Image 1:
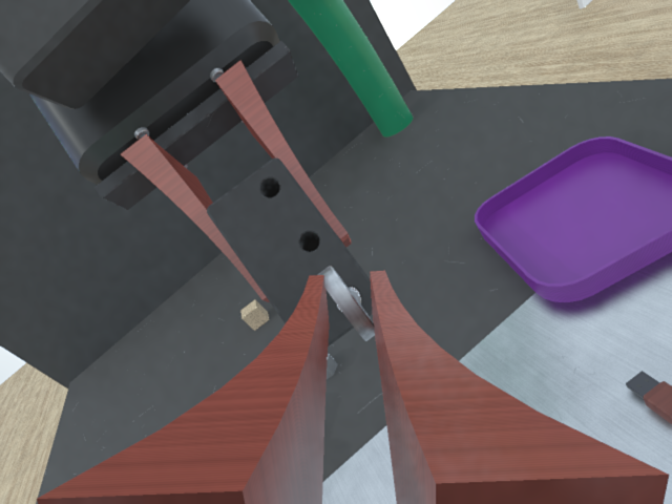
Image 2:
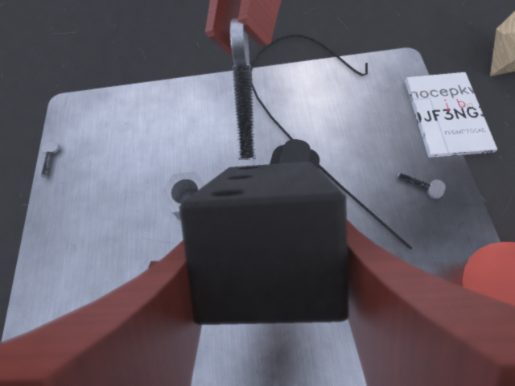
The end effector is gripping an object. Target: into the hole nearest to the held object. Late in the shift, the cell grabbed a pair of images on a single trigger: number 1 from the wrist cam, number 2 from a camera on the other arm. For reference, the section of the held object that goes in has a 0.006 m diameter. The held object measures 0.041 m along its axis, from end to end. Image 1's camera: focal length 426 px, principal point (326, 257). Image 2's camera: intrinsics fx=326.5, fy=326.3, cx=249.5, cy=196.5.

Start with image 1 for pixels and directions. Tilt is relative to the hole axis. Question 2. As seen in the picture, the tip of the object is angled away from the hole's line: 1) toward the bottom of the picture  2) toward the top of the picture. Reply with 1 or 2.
2
